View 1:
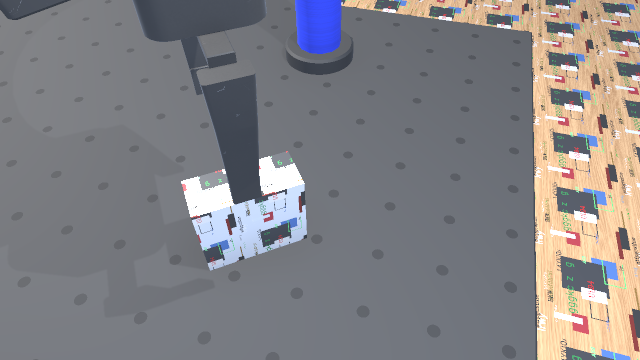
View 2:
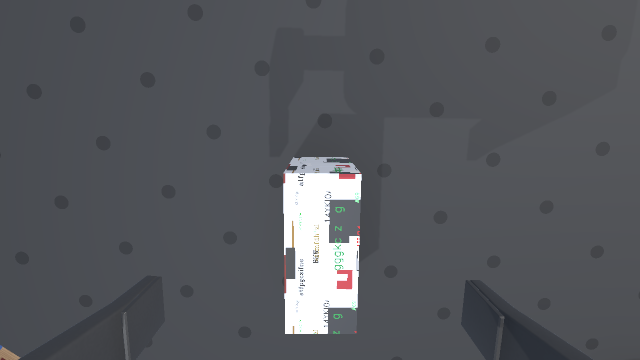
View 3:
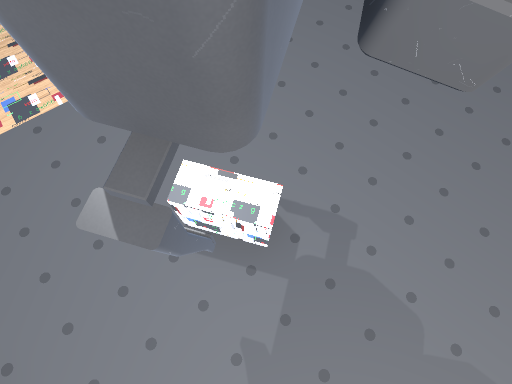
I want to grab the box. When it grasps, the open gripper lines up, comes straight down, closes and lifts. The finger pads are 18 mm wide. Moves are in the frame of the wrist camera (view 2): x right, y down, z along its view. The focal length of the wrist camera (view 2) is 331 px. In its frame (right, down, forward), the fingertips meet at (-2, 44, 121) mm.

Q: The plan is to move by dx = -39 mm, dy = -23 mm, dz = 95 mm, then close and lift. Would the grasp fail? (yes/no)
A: yes

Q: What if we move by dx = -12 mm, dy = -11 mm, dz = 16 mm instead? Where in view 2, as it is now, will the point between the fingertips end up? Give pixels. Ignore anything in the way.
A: (286, 260)

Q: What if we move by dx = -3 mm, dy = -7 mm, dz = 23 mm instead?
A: (307, 264)

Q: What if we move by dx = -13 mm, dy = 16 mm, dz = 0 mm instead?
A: (278, 343)

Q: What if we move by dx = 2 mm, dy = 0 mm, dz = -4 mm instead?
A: (320, 304)
